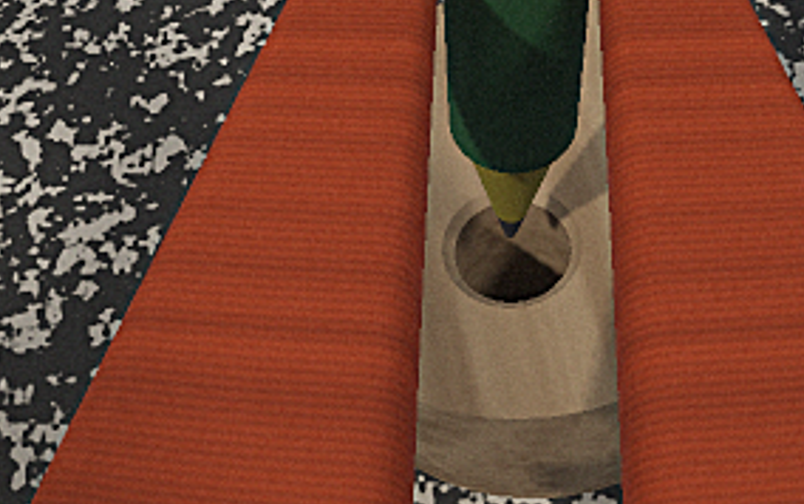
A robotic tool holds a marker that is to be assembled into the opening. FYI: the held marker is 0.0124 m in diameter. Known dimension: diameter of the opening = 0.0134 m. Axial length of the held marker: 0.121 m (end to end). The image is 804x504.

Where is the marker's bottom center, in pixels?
x=510, y=232
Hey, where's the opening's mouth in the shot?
x=512, y=245
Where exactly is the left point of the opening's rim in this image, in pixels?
x=453, y=253
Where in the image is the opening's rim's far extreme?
x=504, y=196
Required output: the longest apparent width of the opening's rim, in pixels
118 px
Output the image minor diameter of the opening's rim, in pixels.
101 px
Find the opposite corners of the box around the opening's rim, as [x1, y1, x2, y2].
[453, 196, 570, 297]
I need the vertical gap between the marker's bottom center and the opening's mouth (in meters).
0.0033 m
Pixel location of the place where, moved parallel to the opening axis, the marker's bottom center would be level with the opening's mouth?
x=512, y=246
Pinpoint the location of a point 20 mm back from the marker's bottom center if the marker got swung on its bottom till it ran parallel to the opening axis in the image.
x=496, y=139
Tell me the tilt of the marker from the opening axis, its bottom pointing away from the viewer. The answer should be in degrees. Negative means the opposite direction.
1
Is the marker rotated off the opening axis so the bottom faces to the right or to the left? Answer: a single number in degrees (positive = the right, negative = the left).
-4
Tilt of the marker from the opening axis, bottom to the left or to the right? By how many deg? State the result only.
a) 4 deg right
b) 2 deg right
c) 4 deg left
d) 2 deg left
c
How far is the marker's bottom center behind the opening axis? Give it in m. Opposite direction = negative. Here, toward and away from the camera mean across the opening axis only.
0.0000
